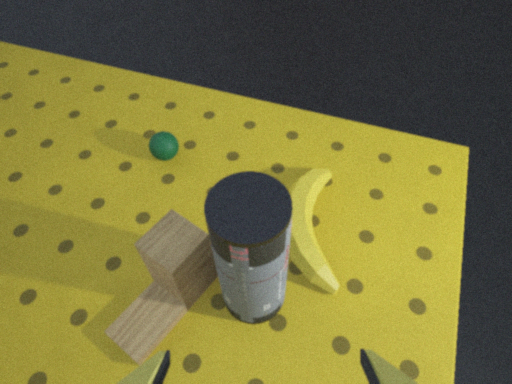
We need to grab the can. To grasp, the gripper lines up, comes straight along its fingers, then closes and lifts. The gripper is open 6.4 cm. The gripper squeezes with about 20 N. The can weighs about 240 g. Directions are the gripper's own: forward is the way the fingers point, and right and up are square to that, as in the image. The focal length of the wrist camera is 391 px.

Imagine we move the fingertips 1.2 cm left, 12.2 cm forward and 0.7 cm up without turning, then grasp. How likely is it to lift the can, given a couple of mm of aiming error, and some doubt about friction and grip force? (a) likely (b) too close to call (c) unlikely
a

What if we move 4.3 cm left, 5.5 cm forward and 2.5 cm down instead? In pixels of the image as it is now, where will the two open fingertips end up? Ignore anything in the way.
(111, 341) and (241, 340)

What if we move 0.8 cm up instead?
(169, 334) and (360, 332)

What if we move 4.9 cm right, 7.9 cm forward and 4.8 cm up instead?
(296, 186) and (420, 184)

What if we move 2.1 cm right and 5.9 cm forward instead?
(240, 289) and (372, 288)

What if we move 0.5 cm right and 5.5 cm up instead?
(177, 196) and (378, 193)

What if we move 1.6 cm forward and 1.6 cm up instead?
(178, 292) and (350, 290)
